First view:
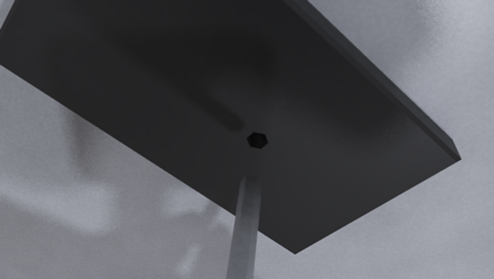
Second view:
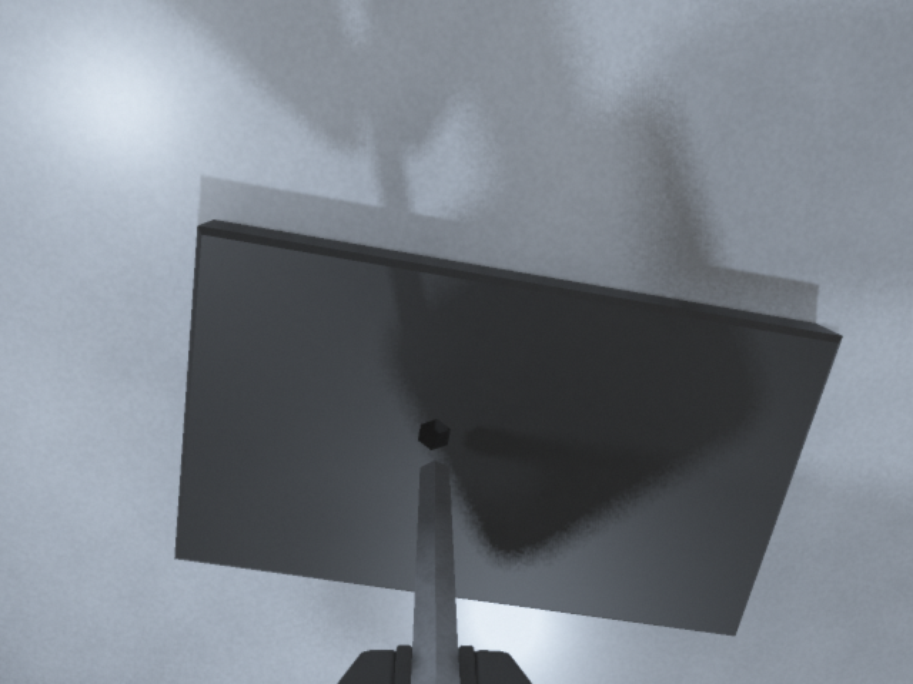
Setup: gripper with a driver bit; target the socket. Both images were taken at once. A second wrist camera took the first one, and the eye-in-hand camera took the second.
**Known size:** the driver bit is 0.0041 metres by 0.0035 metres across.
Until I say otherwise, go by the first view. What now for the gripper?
Turn the driver bit 8.7 degrees clockwise, as seen from its back end. Then slide it straight in.
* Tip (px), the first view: (251, 181)
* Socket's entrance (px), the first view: (257, 140)
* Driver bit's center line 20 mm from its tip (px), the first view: (240, 273)
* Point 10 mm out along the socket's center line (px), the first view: (253, 173)
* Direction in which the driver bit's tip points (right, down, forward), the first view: [0.10, -0.62, 0.78]
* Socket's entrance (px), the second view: (434, 434)
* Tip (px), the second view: (434, 474)
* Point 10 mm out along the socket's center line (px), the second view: (434, 468)
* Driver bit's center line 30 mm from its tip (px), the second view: (435, 653)
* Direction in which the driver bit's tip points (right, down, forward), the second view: [-0.02, -0.30, 0.95]
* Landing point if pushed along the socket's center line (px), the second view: (434, 433)
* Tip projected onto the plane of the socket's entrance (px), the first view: (256, 141)
